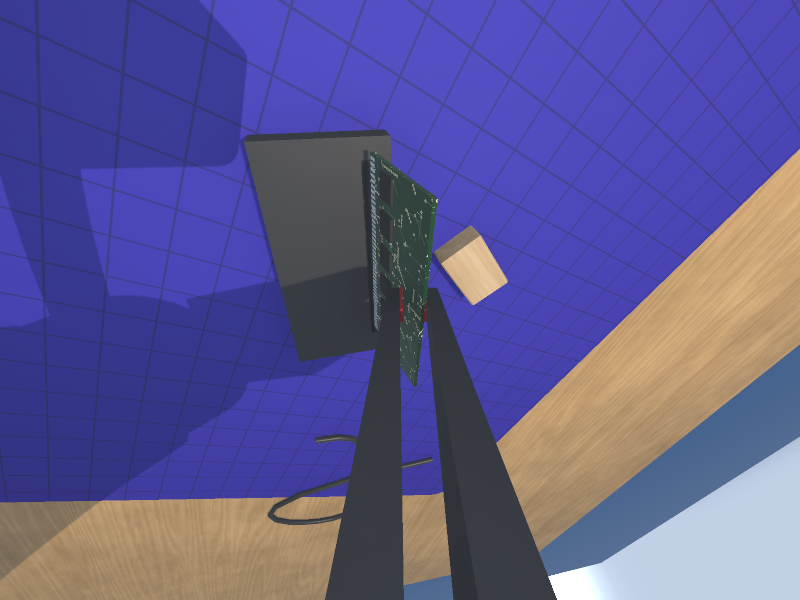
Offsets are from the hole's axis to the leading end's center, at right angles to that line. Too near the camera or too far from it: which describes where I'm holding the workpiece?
Too near the camera.

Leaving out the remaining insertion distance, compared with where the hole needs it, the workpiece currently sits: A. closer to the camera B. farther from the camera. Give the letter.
A

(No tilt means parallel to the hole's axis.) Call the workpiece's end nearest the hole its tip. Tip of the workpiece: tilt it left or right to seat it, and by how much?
Right by 12.8°

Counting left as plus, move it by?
2.5 mm

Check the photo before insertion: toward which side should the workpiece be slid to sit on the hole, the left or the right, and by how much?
The left, 2.5 mm

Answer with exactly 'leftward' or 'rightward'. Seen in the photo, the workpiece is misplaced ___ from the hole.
rightward

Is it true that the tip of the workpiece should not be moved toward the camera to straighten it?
Yes

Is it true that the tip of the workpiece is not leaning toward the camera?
No
